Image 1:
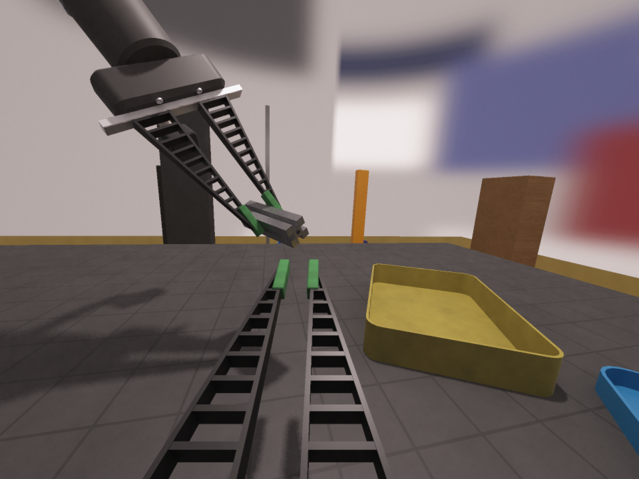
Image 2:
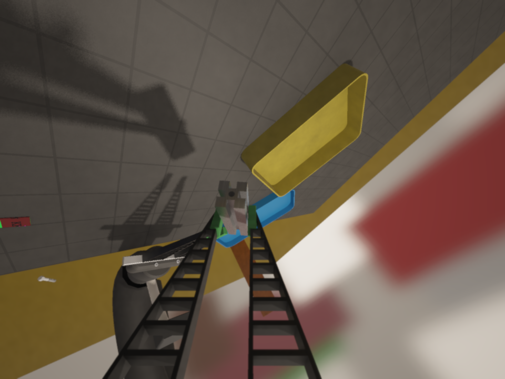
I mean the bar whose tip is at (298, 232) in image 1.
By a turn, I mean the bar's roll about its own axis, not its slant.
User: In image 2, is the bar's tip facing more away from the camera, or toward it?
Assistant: away

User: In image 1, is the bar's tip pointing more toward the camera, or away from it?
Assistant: toward

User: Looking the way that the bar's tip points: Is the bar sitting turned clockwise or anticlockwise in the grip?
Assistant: clockwise
